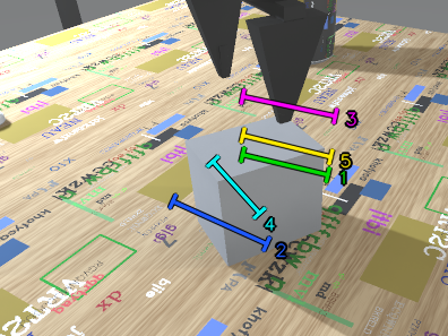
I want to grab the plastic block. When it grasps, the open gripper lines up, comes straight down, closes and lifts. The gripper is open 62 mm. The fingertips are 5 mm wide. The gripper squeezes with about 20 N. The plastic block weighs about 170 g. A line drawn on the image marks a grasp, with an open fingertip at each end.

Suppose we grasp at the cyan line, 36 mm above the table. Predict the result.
It's held firmly, and lifts cleanly.
